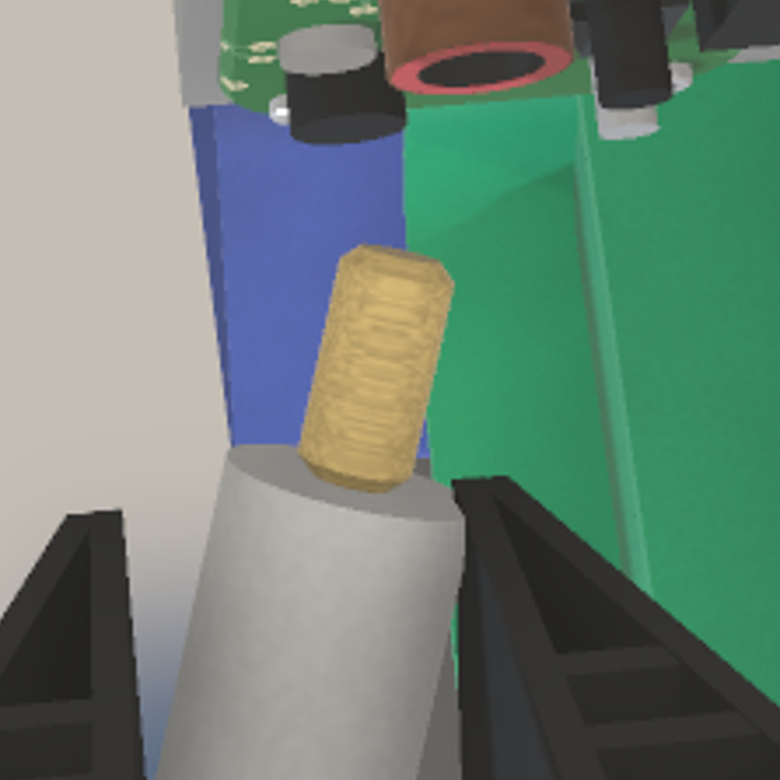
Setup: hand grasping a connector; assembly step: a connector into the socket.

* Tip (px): [400, 253]
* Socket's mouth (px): [481, 68]
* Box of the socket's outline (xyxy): [416, 49, 545, 86]
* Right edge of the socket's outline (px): [545, 61]
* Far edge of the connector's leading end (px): [405, 250]
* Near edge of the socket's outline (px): [480, 50]
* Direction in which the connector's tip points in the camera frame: [0.21, -0.98, -0.06]
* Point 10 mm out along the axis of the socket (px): [506, 274]
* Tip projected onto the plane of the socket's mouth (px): [381, 81]
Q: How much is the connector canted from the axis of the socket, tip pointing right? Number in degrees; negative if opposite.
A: 19
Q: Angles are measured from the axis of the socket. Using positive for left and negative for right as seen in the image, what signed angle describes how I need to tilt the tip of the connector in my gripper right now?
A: 19°
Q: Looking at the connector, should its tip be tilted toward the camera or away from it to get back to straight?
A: away
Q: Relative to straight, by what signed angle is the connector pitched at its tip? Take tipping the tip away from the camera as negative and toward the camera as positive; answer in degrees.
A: +17°
